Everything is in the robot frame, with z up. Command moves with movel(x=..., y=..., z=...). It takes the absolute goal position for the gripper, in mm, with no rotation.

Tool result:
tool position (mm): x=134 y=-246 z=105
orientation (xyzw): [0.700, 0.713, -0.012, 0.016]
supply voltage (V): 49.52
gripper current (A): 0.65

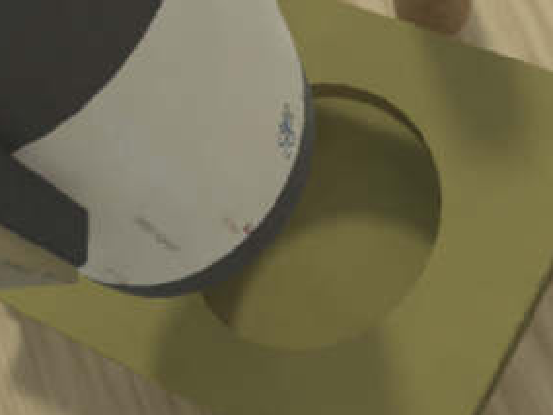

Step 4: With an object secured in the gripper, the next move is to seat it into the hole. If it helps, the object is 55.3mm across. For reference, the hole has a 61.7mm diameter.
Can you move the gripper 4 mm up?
movel(x=134, y=-246, z=109)
